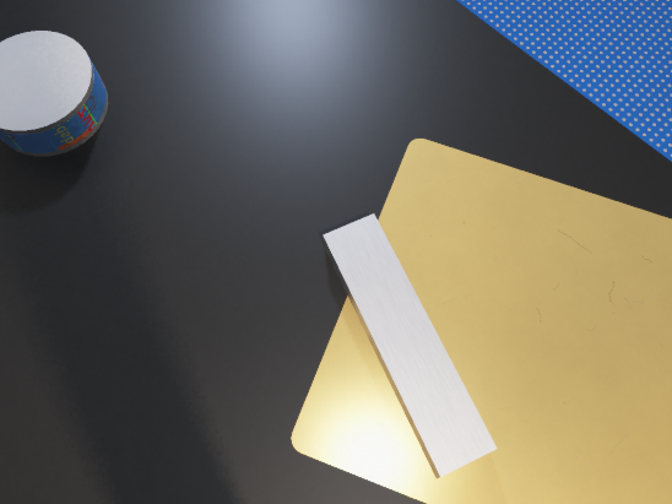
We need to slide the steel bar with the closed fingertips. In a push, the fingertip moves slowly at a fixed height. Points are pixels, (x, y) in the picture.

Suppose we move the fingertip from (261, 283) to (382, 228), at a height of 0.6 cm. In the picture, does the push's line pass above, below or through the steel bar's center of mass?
Above it

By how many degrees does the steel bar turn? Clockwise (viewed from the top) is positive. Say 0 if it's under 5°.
28
